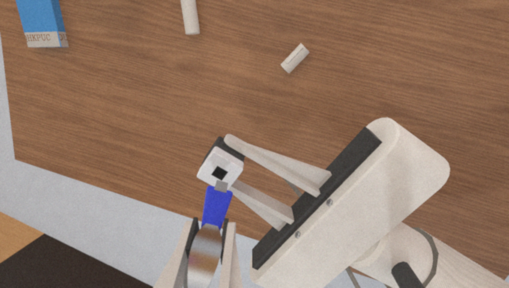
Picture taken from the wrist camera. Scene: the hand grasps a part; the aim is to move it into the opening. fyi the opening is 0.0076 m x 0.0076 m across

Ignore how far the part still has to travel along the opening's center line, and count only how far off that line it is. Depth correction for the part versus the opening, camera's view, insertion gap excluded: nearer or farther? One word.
nearer

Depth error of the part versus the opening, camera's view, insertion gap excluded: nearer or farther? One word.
farther

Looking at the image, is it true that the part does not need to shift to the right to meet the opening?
Yes

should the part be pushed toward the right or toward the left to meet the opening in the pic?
toward the left

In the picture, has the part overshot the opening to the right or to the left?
It has overshot to the right.

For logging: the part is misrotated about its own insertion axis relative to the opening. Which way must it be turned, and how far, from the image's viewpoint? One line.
clockwise 16 degrees

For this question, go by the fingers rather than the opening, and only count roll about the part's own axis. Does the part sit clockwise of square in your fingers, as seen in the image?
Yes

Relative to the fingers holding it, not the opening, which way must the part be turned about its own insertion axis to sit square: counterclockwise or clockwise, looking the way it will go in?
Counterclockwise

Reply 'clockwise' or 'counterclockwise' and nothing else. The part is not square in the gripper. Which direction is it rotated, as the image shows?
clockwise
